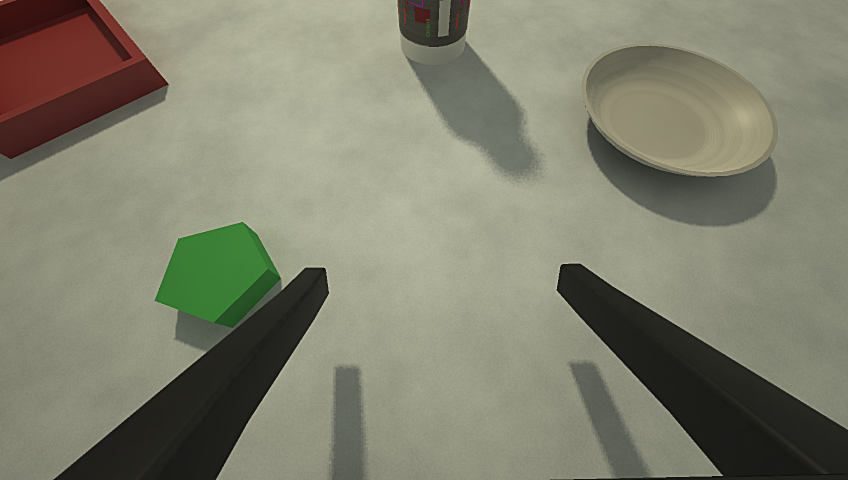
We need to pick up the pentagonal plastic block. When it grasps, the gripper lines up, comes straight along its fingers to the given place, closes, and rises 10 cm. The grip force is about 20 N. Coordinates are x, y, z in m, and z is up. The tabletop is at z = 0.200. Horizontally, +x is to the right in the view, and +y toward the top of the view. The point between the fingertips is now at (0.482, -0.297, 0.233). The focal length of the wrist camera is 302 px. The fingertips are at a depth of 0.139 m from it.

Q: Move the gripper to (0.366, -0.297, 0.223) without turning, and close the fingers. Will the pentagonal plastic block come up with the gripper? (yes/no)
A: no
